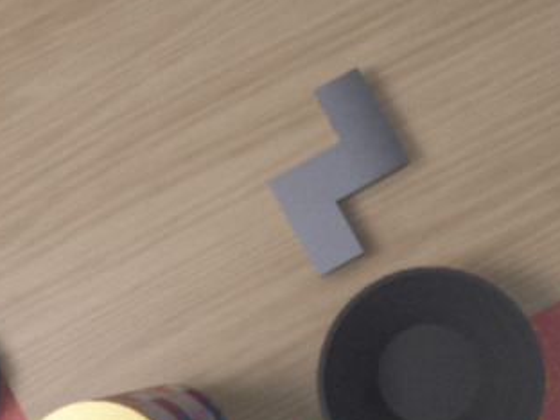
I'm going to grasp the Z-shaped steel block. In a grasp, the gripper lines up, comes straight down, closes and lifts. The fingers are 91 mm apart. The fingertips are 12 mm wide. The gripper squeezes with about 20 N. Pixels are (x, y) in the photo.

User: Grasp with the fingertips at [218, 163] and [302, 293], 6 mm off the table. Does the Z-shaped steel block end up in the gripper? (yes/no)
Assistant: no
